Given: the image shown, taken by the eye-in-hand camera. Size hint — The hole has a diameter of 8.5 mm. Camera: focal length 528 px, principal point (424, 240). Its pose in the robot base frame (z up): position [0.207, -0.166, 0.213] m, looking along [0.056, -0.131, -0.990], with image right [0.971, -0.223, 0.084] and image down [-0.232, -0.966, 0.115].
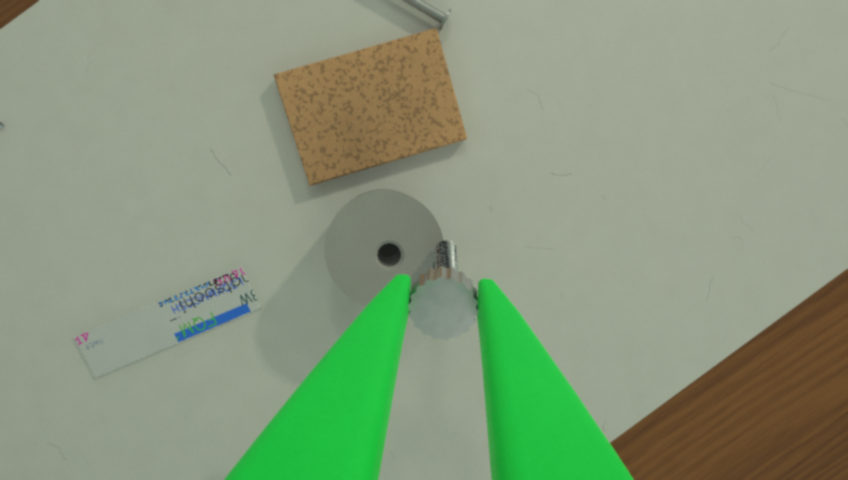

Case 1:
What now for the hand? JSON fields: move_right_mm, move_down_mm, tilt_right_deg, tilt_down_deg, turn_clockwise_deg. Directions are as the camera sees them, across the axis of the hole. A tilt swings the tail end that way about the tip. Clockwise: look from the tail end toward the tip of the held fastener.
{"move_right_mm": -19.8, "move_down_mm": 1.9, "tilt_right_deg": 8, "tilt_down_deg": -14, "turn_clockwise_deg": 0}
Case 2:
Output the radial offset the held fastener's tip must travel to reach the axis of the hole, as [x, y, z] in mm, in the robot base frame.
[-19.8, 2.5, 0.0]
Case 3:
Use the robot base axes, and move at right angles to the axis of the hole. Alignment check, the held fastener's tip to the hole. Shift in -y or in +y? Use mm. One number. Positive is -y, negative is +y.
-2.5
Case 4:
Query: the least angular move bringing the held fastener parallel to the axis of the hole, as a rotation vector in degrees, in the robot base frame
[-11, 11, 0]
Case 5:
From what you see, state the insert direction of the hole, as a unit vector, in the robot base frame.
[0.00, 0.00, -1.00]
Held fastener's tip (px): (445, 250)
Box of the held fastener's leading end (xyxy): [435, 240, 456, 260]
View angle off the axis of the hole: 8°
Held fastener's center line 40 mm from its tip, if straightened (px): (464, 269)
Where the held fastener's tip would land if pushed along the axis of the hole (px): (445, 249)
